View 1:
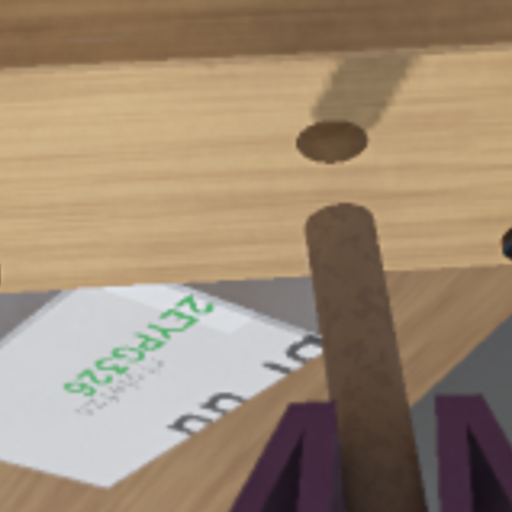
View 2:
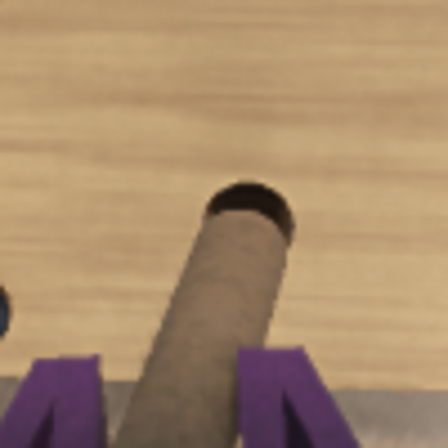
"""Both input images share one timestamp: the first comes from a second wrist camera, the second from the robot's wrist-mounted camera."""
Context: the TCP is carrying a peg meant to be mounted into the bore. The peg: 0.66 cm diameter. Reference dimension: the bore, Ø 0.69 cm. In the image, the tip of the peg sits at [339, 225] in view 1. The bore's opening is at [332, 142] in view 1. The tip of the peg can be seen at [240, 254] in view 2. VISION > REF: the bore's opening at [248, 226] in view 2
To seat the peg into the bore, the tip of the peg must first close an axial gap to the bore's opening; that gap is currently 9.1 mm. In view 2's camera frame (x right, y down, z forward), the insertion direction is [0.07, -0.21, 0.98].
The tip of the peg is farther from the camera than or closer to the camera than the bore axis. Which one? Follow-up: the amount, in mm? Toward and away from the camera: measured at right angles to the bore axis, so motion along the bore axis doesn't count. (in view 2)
Closer, 0.8 mm

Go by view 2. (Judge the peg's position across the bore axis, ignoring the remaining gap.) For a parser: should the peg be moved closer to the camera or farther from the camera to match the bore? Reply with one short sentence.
It should be moved farther from the camera.
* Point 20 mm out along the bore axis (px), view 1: [343, 323]
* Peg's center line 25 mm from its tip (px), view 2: [188, 405]
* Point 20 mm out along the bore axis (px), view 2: [236, 318]

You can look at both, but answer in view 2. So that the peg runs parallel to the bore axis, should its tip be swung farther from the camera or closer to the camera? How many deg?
Farther, 3°

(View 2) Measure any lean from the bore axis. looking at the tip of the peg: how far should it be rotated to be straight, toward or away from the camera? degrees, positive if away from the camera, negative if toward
+3°
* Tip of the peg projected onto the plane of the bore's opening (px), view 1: [334, 147]
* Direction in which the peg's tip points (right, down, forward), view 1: [-0.15, -0.78, 0.61]
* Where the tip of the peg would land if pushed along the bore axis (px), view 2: [245, 216]
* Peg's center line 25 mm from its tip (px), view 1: [379, 466]

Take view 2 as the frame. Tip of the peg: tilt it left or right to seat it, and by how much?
Left by 4°

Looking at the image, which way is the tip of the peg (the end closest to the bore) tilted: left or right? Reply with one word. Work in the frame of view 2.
right

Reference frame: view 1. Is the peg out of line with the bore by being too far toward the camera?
No

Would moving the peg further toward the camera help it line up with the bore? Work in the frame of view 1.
Yes

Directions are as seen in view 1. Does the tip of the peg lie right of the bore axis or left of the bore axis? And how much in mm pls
Right, 0.2 mm
